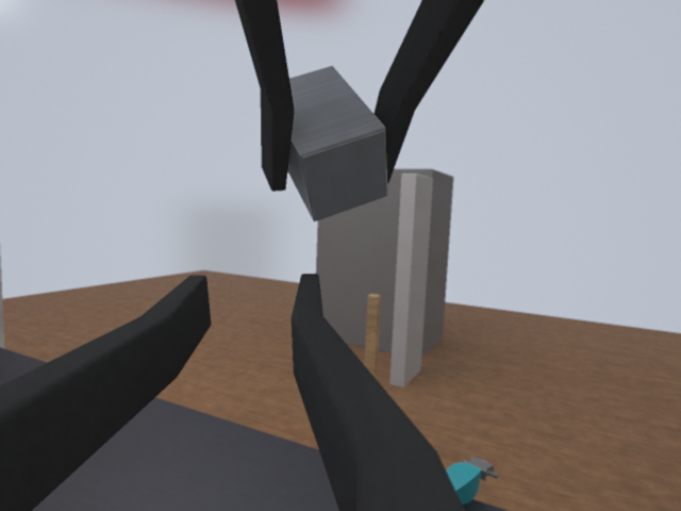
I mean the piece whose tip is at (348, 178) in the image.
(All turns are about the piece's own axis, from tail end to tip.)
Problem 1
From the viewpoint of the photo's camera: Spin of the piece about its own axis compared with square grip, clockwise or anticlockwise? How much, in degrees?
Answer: Anticlockwise, 17°
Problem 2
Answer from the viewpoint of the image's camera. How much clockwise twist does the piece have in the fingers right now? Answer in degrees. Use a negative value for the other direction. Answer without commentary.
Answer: -17
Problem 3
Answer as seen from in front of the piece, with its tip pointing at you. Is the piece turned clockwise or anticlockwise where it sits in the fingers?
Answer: Anticlockwise
